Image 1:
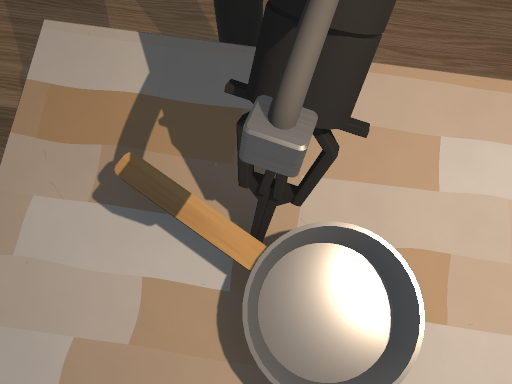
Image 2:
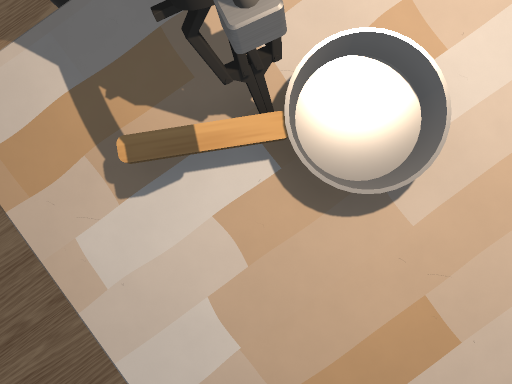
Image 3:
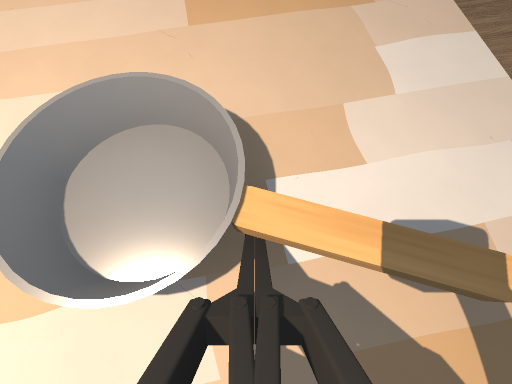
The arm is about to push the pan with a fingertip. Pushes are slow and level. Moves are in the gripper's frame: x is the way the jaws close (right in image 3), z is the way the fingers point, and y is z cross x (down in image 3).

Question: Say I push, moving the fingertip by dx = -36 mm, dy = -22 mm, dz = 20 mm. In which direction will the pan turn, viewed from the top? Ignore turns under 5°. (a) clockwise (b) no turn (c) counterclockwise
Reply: c
